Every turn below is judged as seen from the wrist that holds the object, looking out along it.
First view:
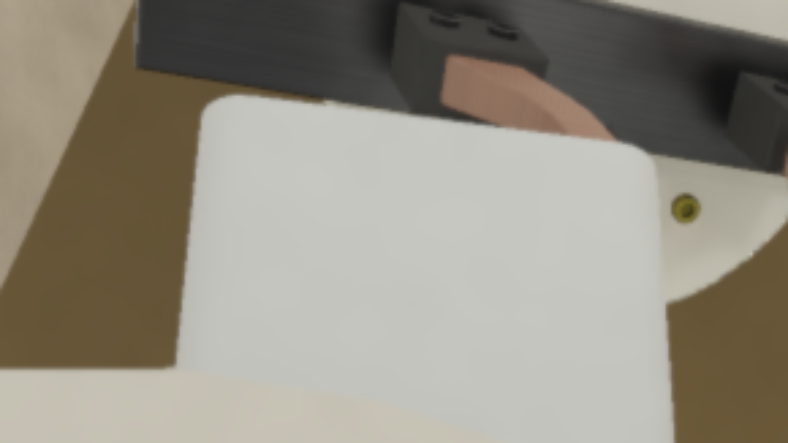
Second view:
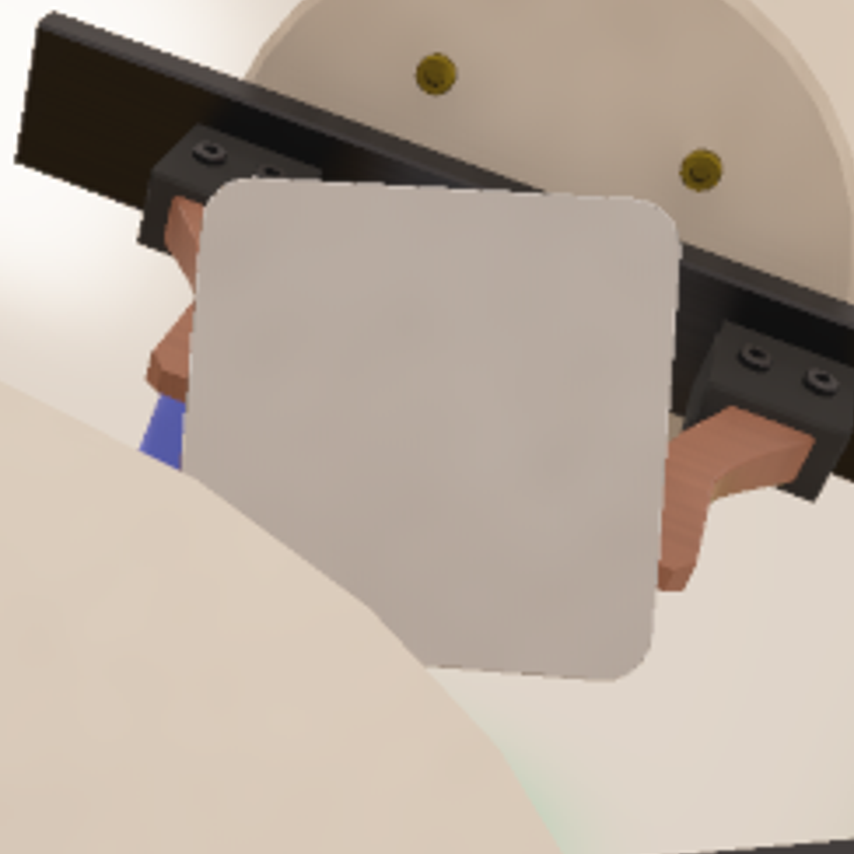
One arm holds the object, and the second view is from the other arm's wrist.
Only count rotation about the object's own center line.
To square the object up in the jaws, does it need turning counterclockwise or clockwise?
Counterclockwise
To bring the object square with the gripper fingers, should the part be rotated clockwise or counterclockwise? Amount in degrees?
Counterclockwise, 17°
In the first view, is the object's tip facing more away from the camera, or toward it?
Away
